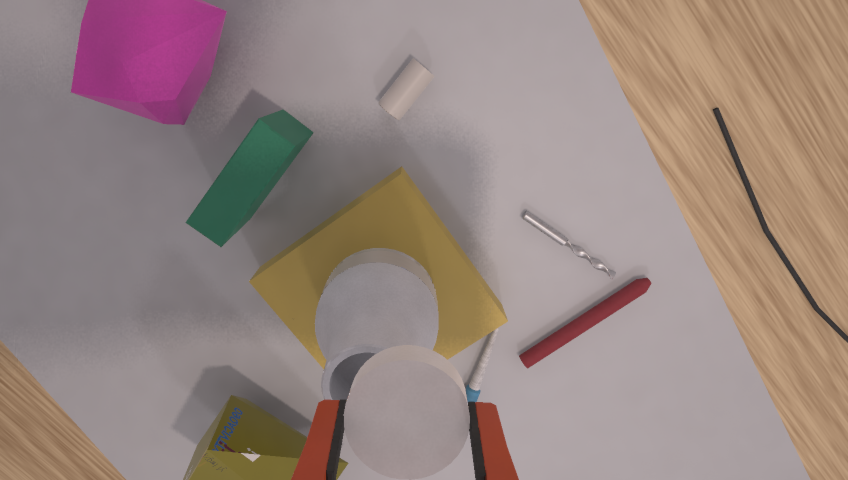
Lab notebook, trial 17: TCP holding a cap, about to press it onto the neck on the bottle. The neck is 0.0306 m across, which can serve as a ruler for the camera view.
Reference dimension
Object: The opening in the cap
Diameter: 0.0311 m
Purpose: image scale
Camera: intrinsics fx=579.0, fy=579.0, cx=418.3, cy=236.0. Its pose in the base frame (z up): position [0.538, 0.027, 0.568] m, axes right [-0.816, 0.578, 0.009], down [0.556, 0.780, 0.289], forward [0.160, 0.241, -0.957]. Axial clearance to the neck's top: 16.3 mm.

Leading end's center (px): (408, 401)
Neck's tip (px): (368, 387)
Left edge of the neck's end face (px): (322, 384)
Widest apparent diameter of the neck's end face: 91 px
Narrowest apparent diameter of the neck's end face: 80 px
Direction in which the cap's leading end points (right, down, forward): [0.01, -0.14, 0.99]
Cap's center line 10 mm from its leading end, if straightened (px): (407, 421)
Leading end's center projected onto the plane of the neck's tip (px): (408, 372)
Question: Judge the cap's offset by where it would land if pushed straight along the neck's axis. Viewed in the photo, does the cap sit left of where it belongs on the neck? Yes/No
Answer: No
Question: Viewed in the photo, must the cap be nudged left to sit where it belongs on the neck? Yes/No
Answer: Yes
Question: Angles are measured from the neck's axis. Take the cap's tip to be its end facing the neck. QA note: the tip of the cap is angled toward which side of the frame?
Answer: Right
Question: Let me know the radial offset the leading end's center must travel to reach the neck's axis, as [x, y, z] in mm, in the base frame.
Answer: [13.7, -3.1, 0.0]
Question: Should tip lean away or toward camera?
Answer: toward
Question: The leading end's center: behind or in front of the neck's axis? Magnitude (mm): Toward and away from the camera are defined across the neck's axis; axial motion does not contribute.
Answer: 6.5 mm in front
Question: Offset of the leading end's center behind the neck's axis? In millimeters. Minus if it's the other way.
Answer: -6.5
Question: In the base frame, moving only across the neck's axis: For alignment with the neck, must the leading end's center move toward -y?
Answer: Yes
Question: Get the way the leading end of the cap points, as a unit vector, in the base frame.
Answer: [0.07, 0.14, -0.99]
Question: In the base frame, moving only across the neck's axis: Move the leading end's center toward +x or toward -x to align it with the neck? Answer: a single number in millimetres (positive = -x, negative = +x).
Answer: -13.7
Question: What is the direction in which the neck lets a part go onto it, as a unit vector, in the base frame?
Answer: [0.00, 0.00, -1.00]
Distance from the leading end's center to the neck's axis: 14.1 mm
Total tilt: 9°
